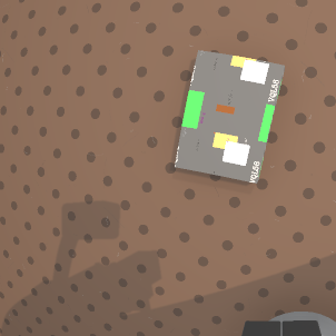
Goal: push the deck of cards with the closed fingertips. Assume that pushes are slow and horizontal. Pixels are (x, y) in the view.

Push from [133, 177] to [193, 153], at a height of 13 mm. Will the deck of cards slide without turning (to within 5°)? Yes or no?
No
